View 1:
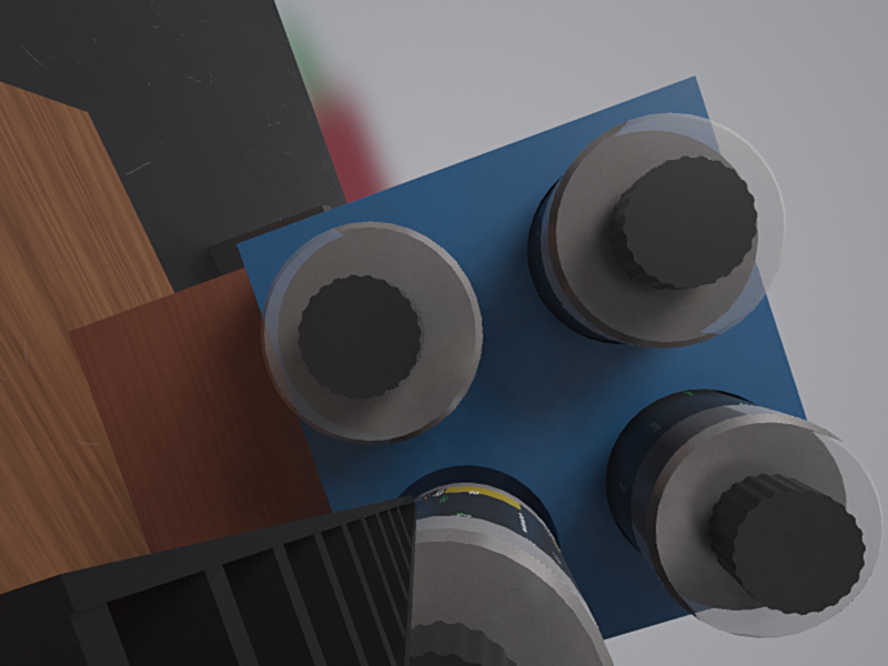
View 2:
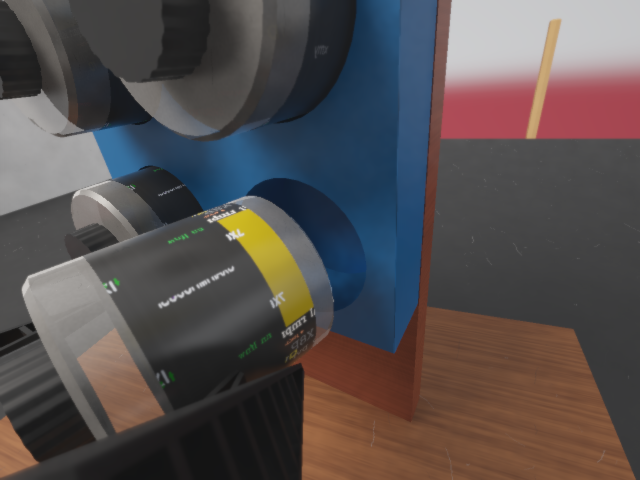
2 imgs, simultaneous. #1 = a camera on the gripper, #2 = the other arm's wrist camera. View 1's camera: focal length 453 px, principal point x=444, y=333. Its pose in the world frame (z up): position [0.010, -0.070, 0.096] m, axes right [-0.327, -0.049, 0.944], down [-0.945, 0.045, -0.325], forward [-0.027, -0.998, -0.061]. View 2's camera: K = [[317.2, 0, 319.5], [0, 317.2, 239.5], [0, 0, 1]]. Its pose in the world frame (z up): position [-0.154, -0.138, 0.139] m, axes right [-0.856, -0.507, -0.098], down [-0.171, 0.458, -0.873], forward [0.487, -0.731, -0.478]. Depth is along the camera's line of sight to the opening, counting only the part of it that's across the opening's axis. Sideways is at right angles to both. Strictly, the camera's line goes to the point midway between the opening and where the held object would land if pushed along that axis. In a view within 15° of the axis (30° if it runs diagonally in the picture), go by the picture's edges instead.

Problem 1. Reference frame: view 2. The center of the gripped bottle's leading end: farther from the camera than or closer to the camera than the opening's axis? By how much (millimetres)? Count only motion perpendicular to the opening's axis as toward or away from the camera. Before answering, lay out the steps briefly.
View 2: leading end at x=278, y=270, opening at x=296, y=250
View 1: leading end at x=468, y=582, opening at x=468, y=554
Let g be the gap along the axis, d the offset away from view 2's camera, and s the offset downward in view 2
s ≈ 1.2 mm
In view 2 it looks 10.9 mm out along the axis: 0.74 g + 0.68 d = 10.9
In view 1 it looks -0.2 mm across the axis (right is positive): -0.88 d - 0.48 s = -0.2
Solving: g = 15.1 mm, d = -0.4 mm
So: 0.4 mm closer

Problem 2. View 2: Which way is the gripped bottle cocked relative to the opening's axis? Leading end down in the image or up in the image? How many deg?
10° down

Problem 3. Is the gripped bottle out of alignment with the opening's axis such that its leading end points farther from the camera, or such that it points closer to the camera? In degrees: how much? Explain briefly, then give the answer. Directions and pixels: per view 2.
If it were straight, the gripped bottle would be seen about 52° from end-on
It's seen about 62° from end-on
Its back end leans 62 - 52 = 10° farther from the camera, so its leading end points closer to the camera
So: 10° closer

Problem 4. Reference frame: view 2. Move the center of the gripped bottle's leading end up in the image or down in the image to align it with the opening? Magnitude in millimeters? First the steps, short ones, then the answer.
Leading end at x=278, y=270, opening at x=296, y=250
Gap along the axis ≈ 15.3 mm
Pushed straight in, it lands at x=298, y=252
Its miss has a component of 2.7 px down in the image
Scale that way ≈ 2.21 px/mm
Offset = 2.7 / 2.21 = 1.2 mm
So: 1.2 mm up
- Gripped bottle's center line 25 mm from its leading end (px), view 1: x=463, y=613
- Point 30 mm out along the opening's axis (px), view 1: x=468, y=606
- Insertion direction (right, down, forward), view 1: [0.05, -0.05, 1.00]
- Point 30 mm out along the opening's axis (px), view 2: x=252, y=288
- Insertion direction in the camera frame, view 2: [0.51, -0.46, 0.73]
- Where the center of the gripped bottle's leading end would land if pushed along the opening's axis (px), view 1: x=467, y=558

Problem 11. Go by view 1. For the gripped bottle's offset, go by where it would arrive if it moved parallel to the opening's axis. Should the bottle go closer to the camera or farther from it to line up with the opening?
Closer

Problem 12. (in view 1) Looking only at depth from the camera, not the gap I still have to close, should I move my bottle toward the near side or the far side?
Toward the near side.
